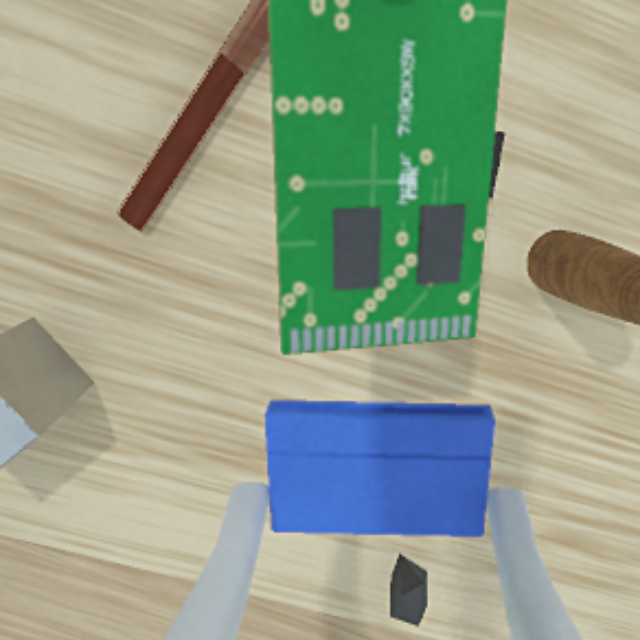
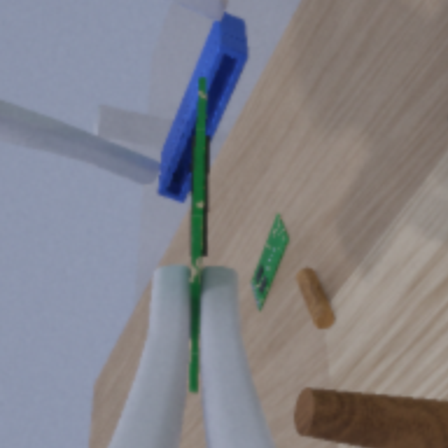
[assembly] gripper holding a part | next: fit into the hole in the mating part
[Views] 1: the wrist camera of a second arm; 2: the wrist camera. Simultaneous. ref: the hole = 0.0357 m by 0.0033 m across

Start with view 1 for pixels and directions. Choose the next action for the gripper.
Roll the part 20.7° clockwise, as seen from its back end. Then guide it straight in.
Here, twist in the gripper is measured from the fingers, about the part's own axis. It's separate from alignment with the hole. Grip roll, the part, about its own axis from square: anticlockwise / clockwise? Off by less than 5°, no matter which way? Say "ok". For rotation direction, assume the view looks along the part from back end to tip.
ok
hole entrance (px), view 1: (380, 408)
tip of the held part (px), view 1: (381, 344)
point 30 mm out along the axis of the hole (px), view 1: (384, 227)
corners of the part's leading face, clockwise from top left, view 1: (280, 352), (471, 335), (475, 338), (283, 355)
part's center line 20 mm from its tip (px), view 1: (385, 218)
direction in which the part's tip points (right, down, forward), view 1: [-0.03, 0.86, 0.51]
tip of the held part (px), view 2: (201, 151)
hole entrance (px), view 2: (200, 129)
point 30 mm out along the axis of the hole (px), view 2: (199, 193)
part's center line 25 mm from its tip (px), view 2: (199, 210)
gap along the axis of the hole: 11.3 mm
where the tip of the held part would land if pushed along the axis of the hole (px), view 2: (201, 129)
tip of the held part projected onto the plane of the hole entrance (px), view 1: (380, 408)
